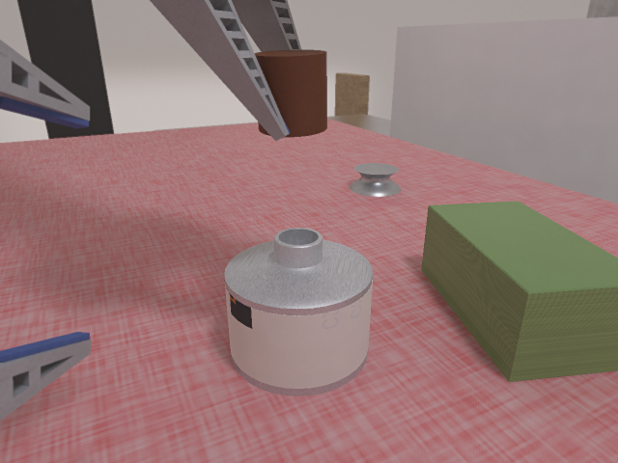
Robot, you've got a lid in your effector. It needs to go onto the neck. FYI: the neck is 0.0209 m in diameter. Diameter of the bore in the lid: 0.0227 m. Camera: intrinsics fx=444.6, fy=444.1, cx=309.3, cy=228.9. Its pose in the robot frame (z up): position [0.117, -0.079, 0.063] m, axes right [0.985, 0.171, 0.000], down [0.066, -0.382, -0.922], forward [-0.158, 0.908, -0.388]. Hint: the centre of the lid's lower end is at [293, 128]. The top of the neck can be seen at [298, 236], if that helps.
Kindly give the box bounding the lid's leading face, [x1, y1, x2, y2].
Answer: [258, 120, 327, 137]
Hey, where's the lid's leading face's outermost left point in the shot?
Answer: [258, 129]
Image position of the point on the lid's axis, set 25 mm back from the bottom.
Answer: [290, 60]
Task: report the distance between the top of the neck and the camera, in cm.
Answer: 19.0 cm
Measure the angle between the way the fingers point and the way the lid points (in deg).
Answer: 32 degrees
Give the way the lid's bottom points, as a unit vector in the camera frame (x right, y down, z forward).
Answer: [0.03, 0.90, 0.44]
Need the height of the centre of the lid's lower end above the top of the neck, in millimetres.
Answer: 45.7 mm
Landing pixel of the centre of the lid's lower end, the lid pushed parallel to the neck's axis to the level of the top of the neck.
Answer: [294, 236]
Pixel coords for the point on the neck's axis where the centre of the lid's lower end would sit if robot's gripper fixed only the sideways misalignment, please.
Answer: [297, 128]
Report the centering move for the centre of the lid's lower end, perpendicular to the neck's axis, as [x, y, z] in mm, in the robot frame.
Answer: [1.7, -0.1, 0.0]
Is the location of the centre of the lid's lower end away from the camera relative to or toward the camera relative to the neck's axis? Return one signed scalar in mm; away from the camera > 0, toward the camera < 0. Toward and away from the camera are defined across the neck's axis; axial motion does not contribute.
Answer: 0.4
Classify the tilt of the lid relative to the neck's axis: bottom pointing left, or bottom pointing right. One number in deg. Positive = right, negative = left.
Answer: 2
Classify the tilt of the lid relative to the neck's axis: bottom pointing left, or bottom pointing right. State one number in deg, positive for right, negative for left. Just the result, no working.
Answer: 2
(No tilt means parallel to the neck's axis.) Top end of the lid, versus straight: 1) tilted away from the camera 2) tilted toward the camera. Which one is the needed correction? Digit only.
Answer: 1
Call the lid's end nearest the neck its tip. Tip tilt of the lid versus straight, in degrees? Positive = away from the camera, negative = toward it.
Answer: +3°
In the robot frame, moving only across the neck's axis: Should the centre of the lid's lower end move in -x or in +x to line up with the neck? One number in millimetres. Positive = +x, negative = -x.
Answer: 1.7
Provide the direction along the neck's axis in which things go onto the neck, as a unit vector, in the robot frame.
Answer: [0.00, 0.00, -1.00]
